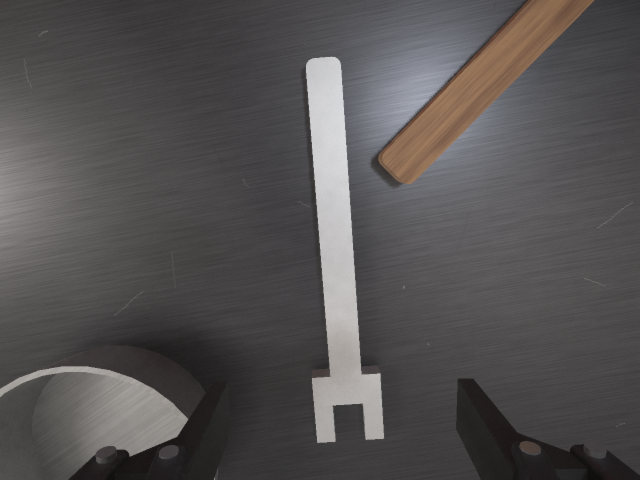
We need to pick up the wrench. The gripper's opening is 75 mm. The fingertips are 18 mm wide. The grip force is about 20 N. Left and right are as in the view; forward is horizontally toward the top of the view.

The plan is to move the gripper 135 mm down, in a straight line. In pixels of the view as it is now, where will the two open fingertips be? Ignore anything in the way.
(275, 291) and (394, 289)

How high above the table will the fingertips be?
12 mm

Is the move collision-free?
Yes.

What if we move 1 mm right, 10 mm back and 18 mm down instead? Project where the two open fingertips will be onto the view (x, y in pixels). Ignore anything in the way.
(242, 404) and (442, 402)

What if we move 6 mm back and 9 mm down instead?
(235, 408) and (448, 406)

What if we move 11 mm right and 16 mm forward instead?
(262, 362) and (494, 359)
